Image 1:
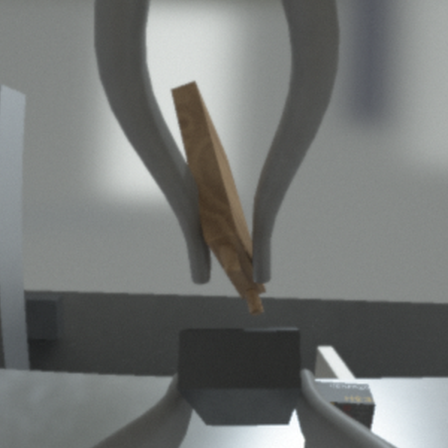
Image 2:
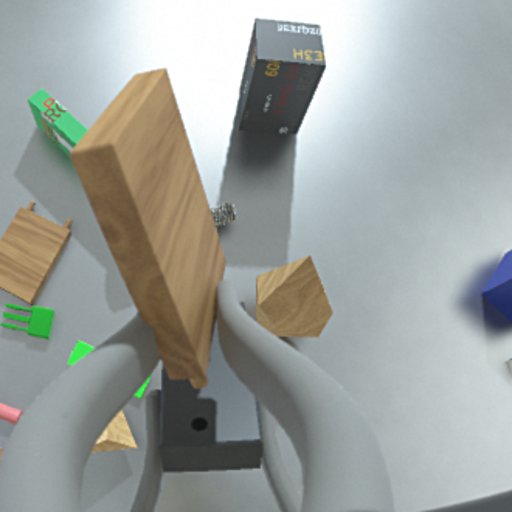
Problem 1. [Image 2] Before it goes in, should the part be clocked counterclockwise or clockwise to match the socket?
counterclockwise

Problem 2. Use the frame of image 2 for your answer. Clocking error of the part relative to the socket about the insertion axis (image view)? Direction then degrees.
CW 10 deg

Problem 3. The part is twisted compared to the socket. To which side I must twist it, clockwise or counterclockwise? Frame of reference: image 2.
Counterclockwise

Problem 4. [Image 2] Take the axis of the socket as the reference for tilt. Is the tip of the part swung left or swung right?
It's swung right.

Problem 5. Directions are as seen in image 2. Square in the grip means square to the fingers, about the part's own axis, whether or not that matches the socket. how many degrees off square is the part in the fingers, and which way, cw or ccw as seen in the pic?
10° cw

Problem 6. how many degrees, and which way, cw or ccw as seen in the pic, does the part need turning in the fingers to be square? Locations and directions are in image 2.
10° ccw

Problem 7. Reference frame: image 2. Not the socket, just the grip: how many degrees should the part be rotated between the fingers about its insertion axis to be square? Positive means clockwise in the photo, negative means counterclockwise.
-10°

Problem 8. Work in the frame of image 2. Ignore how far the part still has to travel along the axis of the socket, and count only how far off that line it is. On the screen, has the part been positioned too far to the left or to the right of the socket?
It has been positioned too far to the right.
